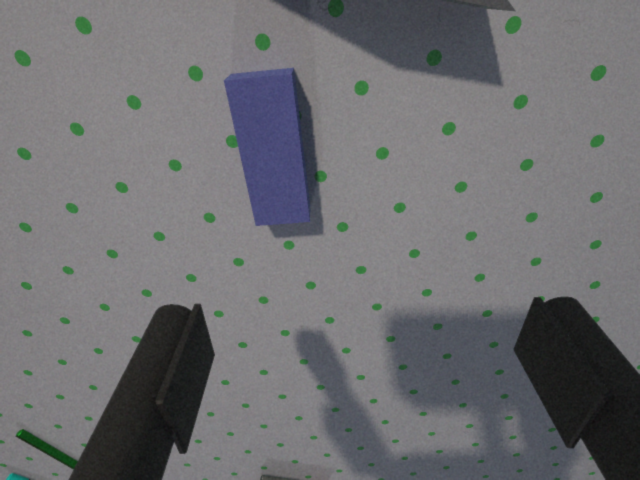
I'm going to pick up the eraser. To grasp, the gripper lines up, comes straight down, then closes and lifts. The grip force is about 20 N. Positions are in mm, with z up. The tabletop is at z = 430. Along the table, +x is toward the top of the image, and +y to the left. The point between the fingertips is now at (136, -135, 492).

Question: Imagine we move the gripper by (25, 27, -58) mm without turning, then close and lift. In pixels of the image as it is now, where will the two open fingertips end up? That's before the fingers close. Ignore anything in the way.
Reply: (161, 160) and (393, 154)

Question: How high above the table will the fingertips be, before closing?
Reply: 4 mm

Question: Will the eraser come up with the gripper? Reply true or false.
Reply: true
